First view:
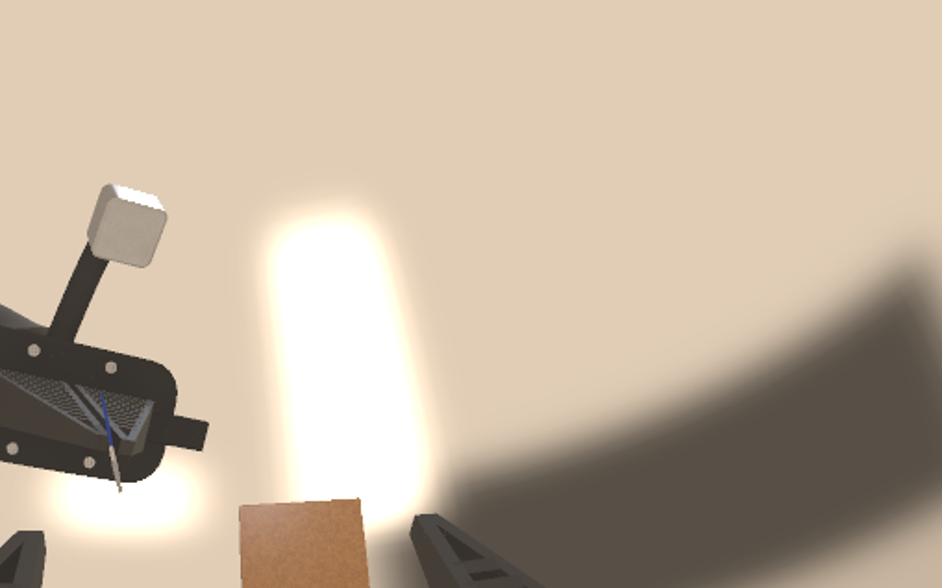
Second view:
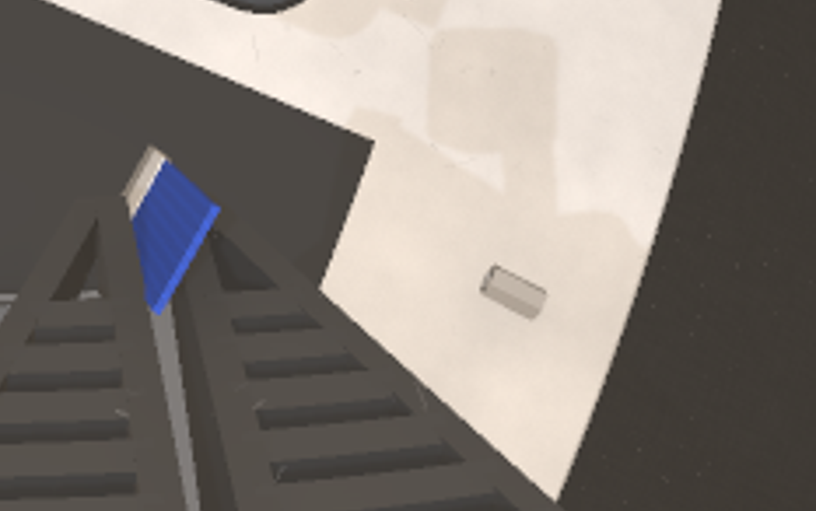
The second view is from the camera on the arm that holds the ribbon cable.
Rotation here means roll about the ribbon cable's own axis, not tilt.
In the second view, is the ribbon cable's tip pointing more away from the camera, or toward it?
away
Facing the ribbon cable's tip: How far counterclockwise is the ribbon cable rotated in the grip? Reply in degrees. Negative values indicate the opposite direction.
+30
